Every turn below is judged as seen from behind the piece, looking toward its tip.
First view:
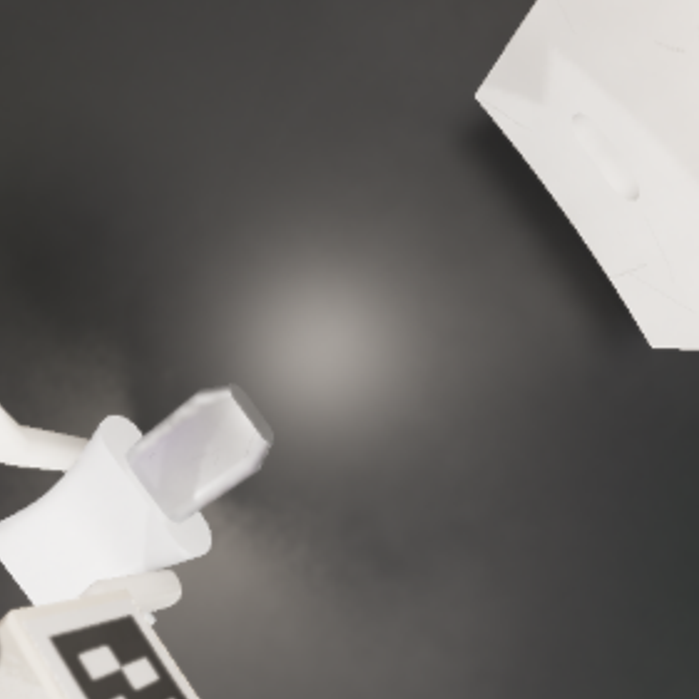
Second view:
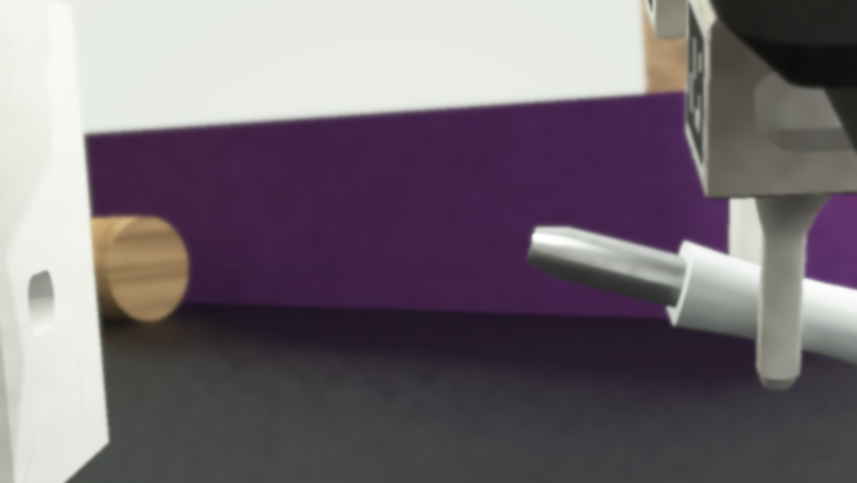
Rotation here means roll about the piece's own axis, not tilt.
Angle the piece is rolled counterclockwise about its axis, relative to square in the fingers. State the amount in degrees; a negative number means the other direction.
-17
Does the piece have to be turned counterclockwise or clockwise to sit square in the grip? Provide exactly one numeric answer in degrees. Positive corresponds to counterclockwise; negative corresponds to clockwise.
+17
